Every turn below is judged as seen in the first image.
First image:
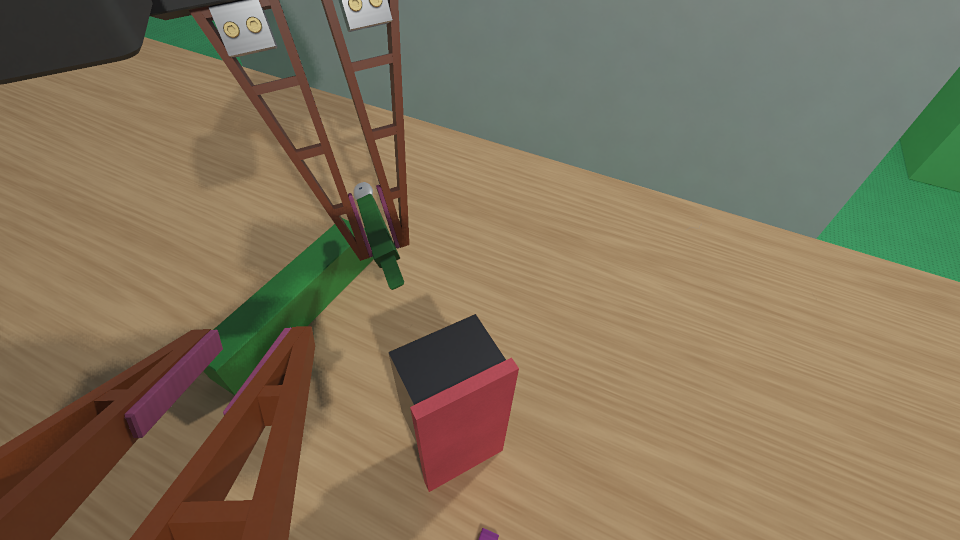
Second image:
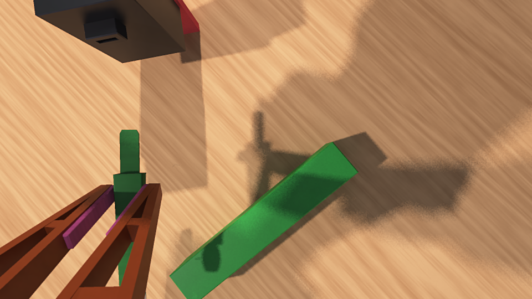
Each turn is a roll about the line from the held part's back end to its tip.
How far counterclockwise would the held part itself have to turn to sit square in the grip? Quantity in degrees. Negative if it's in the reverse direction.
-12
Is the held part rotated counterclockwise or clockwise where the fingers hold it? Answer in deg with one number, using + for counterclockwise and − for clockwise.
12
